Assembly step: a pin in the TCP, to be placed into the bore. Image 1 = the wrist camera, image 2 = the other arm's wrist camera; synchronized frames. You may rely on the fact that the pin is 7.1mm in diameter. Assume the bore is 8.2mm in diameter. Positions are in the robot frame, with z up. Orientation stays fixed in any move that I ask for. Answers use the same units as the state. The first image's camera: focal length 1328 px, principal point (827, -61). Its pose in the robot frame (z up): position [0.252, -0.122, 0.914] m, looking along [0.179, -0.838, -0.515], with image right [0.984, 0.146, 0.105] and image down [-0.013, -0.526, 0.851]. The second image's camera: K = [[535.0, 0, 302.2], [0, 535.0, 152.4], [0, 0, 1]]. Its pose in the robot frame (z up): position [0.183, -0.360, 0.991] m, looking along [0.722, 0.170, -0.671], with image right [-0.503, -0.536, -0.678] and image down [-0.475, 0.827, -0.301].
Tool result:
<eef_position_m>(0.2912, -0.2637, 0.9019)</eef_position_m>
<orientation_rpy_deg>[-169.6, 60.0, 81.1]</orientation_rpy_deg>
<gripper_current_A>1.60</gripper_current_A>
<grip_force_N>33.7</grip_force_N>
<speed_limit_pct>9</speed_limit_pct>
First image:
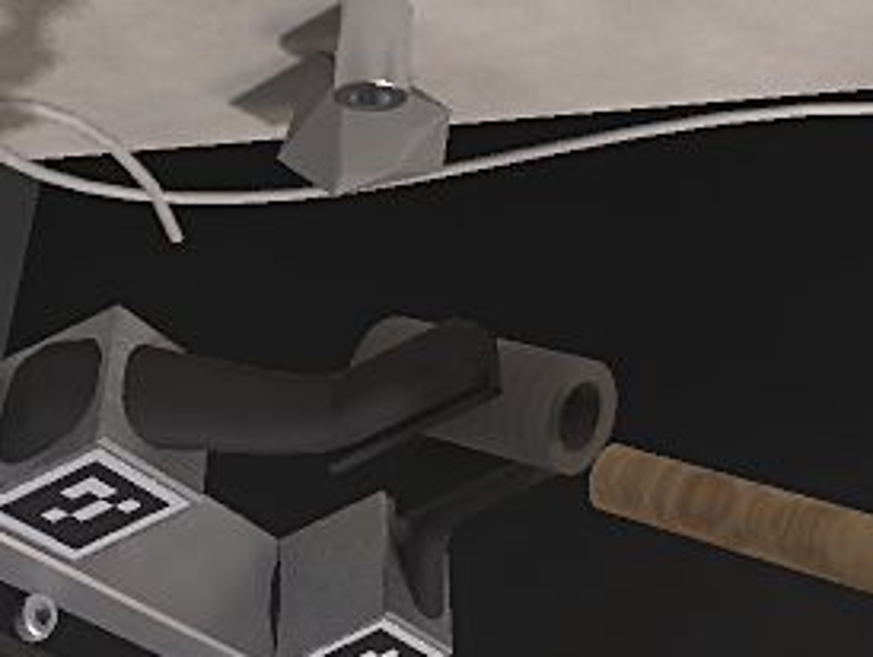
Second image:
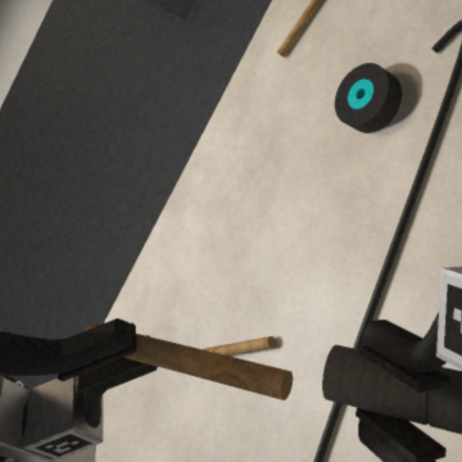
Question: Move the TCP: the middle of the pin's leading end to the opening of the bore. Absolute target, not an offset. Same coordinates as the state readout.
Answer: (0.2883, -0.2716, 0.8934)
